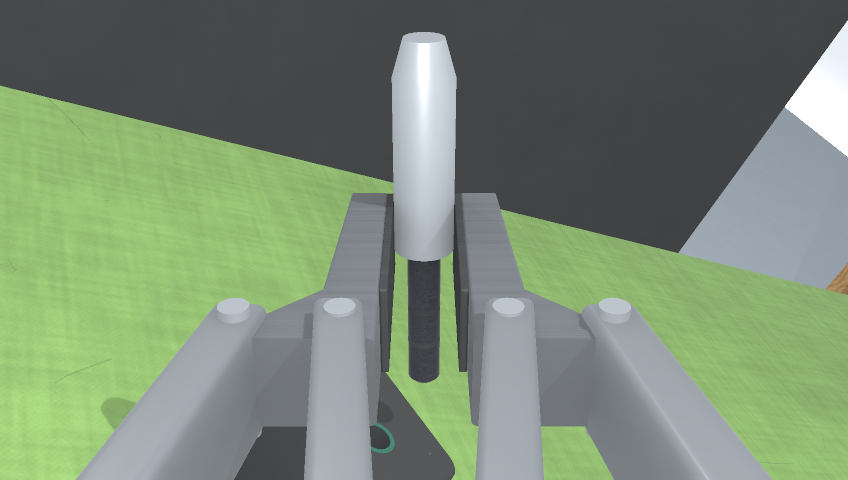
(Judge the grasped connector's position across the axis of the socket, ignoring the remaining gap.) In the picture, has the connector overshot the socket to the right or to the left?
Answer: It has overshot to the right.
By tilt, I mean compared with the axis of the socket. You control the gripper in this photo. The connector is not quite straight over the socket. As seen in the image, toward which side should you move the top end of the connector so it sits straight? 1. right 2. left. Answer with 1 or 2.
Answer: 1
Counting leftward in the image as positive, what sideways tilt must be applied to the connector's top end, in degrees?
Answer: -26°
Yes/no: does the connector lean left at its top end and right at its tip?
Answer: yes
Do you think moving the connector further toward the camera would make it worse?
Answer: No
